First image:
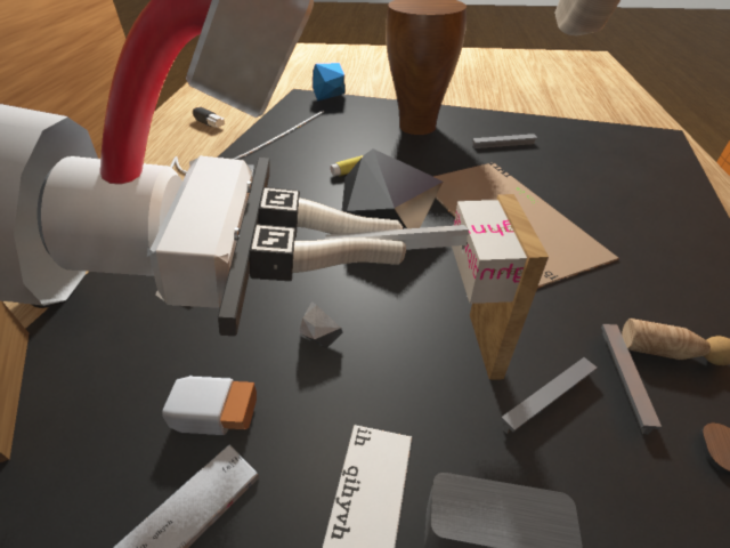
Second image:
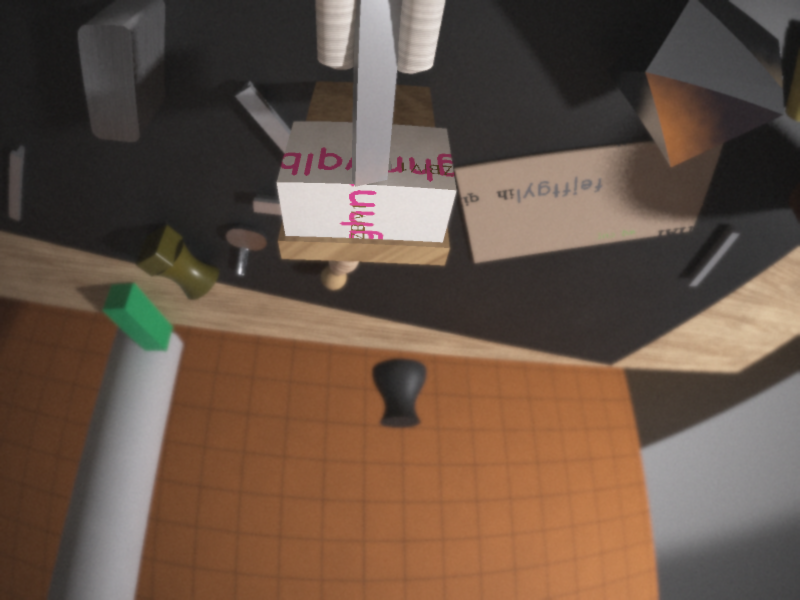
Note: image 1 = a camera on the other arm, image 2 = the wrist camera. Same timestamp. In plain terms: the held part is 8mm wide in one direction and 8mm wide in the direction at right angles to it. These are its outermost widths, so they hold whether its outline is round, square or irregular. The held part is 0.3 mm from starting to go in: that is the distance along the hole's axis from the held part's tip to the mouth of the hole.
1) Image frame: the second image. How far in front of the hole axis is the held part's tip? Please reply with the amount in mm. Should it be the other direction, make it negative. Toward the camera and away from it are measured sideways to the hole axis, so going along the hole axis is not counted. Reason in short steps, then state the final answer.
The second image: leading end at (365, 173), hole at (373, 157)
The first image: leading end at (466, 235), hole at (463, 244)
Let g be the gap along the axis, d the offset away from the second image's camera, and s the offset to the right in the second image
s ≈ -1.6 mm
In the second image it looks -3.8 mm out along the axis: 0.78 g + 0.63 d + 0.01 s = -3.8
In the first image it looks -3.9 mm across the axis (down is positive): 0.77 d - 0.64 s = -3.9
Solving: g = 0.3 mm, d = -6.4 mm
Final answer: 6.4
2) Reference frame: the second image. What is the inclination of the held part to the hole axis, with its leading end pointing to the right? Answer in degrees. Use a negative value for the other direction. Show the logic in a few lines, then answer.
Leading end at (365, 173)
30 mm back along its center line: (370, 59)
If it were straight, that would be at (372, 61)
The difference has a component of 1.6 px to the left
At about 5.1 px/mm, that's 1.6 / 5.1 = 0.3 mm
Its rear end leans asin(0.3 / 30) = 1° that way, so its leading end points to the right
Final answer: 1
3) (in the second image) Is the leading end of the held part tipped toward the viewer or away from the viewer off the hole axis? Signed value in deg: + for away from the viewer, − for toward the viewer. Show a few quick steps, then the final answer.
If it were straight, the held part would be seen about 49° from end-on
It's seen about 51° from end-on
Its rear end leans 51 - 49 = 2° away from the viewer, so its leading end points toward the viewer
Final answer: -2
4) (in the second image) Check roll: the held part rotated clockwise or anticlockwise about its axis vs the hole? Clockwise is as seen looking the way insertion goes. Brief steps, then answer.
Across its leading end, its midline runs from (349, 176) to (381, 169)
Matched to the hole, that would run from (349, 172) to (382, 173)
So it's rolled about 23° anticlockwise
Final answer: Anticlockwise
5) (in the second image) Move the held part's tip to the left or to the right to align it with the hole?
Right
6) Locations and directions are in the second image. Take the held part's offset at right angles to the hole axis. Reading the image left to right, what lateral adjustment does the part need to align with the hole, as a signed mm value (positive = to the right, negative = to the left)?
+1.6 mm
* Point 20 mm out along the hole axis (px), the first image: (421, 246)
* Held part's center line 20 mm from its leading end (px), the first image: (422, 238)
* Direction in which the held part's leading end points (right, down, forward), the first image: [1.00, -0.07, 0.02]
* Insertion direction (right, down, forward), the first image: [1.00, -0.04, 0.04]
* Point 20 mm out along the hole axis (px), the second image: (377, 89)
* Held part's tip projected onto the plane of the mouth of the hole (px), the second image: (365, 174)
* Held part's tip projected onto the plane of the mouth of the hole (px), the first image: (466, 235)
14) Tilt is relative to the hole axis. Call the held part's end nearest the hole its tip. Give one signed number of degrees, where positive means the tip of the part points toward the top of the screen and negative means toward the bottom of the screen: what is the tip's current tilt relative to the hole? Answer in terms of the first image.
2
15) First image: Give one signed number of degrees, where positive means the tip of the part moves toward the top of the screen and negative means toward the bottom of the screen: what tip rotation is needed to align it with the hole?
-2
